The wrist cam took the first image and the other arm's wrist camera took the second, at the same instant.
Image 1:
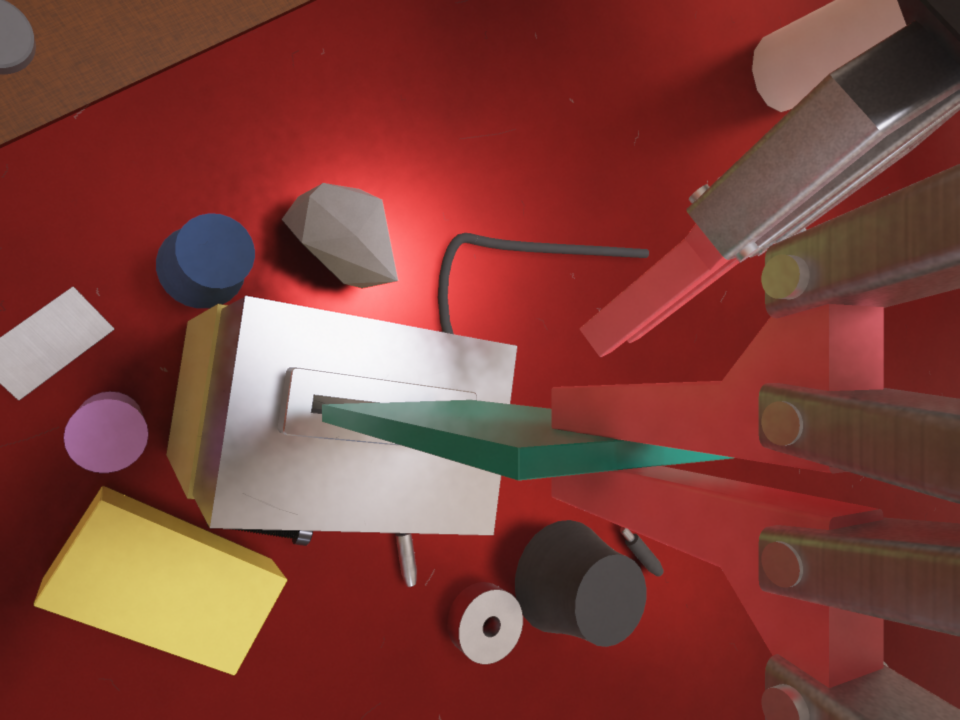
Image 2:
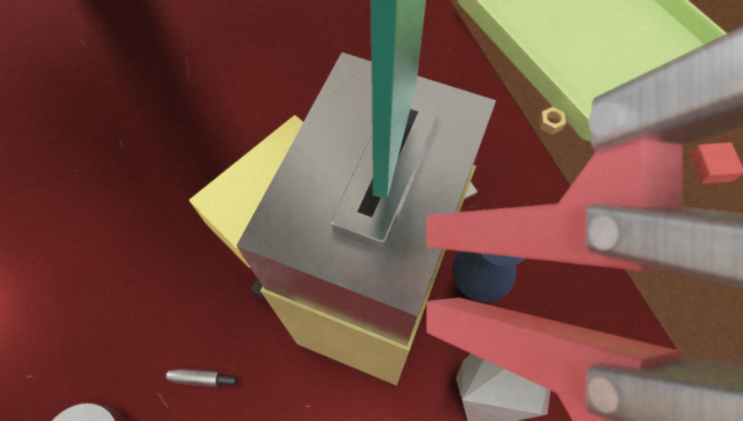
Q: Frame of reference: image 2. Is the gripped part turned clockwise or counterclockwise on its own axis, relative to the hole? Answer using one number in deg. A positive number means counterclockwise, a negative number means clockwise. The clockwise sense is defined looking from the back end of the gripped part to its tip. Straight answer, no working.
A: 8
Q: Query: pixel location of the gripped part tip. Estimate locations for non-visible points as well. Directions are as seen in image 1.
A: x=400, y=409
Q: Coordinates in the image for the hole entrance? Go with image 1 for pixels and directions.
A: x=387, y=412
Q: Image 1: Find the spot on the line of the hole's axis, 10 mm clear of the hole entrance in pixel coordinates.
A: x=400, y=414
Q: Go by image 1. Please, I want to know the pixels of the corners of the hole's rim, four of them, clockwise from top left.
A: x=313, y=394, x=456, y=411, x=453, y=428, x=310, y=412
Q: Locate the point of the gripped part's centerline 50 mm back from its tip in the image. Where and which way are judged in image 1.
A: x=494, y=426
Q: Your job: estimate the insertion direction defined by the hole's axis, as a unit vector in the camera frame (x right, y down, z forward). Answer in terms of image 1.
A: [-0.47, 0.00, 0.88]
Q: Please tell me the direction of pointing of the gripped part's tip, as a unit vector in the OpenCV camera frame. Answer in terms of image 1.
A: [-0.49, 0.00, 0.87]
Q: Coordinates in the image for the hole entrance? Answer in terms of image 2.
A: x=389, y=159
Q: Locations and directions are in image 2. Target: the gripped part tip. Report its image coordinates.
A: x=395, y=136
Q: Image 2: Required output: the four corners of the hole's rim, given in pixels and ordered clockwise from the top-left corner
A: x=404, y=107, x=418, y=111, x=372, y=217, x=357, y=212
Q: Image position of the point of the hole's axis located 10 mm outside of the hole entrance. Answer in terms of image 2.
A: x=390, y=142
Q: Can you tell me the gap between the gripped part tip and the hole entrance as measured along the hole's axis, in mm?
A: 12.6 mm
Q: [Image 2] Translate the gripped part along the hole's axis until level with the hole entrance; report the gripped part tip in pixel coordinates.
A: x=394, y=158
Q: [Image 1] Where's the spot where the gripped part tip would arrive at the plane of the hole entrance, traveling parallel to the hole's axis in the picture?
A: x=384, y=407
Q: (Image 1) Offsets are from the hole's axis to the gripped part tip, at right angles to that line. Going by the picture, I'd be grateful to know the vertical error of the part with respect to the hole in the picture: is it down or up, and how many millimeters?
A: Up, 1.3 mm
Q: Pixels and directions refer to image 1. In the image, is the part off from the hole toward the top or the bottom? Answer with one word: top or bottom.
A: top
